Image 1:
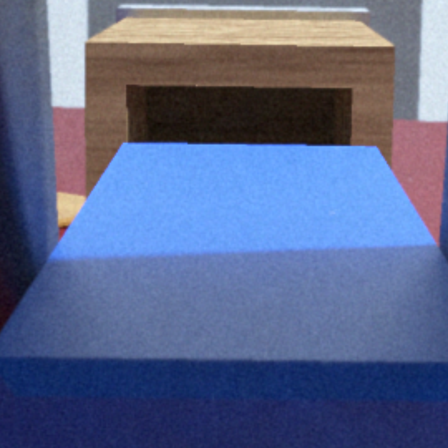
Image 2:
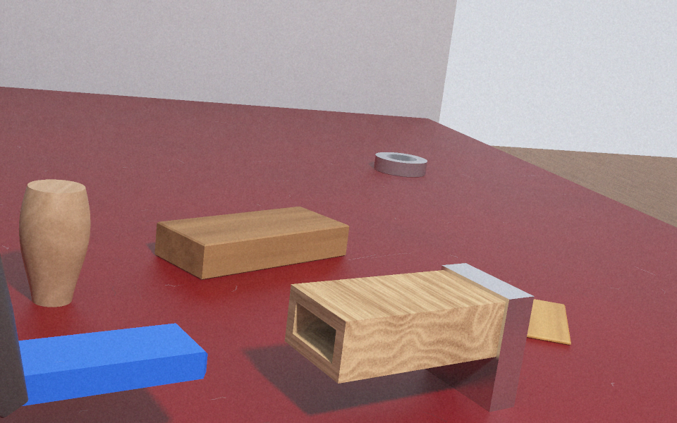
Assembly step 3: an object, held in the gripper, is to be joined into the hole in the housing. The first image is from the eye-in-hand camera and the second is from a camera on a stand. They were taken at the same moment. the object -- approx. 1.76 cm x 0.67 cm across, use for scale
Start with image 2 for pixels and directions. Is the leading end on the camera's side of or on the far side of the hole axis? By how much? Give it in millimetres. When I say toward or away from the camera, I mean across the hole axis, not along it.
Camera's side, 0.9 mm
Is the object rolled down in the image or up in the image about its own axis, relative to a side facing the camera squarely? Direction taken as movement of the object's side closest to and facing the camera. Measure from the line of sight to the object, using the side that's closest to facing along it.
Down
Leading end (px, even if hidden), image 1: (249, 190)
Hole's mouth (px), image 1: (238, 138)
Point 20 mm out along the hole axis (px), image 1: (236, 165)
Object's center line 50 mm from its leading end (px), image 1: (247, 346)
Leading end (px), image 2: (193, 349)
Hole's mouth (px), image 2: (313, 331)
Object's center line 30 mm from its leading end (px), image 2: (66, 366)
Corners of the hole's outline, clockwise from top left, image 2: (296, 301), (336, 330), (331, 363), (292, 333)
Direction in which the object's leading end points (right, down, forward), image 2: [0.84, -0.04, 0.55]
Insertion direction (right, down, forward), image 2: [0.84, -0.04, 0.55]
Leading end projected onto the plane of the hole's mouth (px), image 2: (315, 333)
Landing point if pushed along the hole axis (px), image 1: (250, 139)
